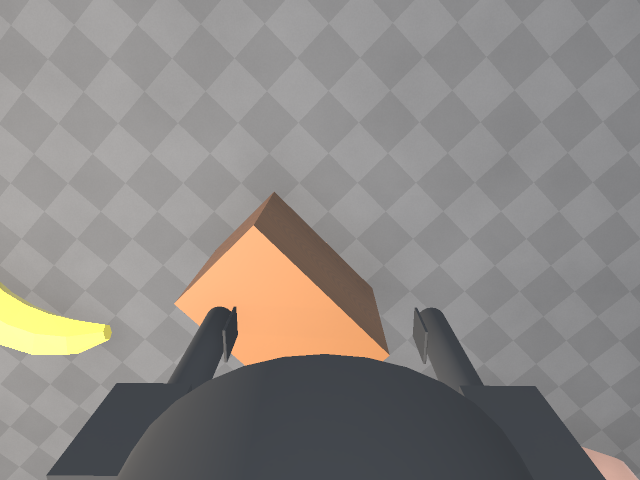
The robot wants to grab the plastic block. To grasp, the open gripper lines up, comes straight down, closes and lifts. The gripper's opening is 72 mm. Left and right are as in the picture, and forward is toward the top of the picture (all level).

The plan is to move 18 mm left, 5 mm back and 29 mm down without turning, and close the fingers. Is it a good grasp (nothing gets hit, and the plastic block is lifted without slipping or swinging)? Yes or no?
No

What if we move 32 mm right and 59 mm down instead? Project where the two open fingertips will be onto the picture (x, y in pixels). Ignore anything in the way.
[317, 271] and [452, 271]

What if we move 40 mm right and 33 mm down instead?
[334, 289] and [485, 290]

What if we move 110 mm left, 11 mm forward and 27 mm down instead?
[11, 271] and [165, 272]

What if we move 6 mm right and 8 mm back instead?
[252, 338] and [426, 340]

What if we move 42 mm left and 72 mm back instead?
[153, 463] and [311, 464]

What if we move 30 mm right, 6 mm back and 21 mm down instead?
[312, 311] and [470, 312]

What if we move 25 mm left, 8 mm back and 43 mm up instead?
[134, 402] and [357, 404]
